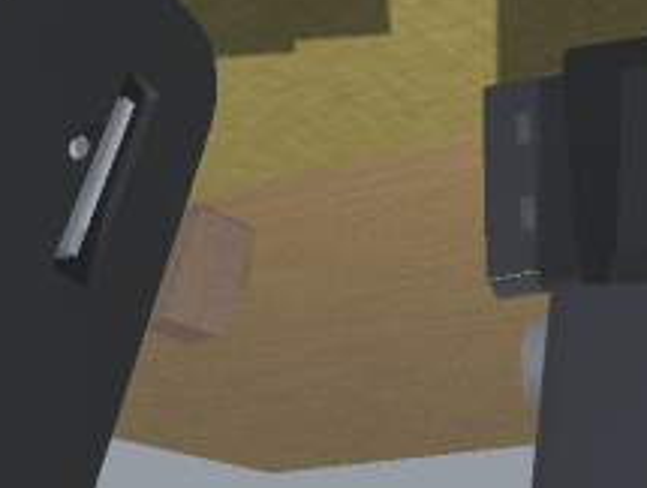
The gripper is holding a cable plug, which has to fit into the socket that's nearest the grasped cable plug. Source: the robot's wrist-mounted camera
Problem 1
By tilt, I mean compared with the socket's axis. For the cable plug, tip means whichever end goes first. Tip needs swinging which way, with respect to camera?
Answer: Away from the camera.
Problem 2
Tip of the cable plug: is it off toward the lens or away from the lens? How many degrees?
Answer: Toward the lens, 5°
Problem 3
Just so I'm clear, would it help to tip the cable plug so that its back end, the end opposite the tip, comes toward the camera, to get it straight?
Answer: Yes
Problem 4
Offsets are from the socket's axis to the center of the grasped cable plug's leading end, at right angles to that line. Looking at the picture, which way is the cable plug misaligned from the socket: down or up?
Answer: Down
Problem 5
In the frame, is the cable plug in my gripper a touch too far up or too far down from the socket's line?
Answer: down
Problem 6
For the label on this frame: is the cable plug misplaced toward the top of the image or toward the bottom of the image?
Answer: Bottom
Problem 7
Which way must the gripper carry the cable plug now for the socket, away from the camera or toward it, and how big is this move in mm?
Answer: Toward the camera, 2 mm.
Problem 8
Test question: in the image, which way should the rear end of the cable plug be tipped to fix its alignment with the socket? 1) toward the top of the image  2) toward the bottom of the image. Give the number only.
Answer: 2
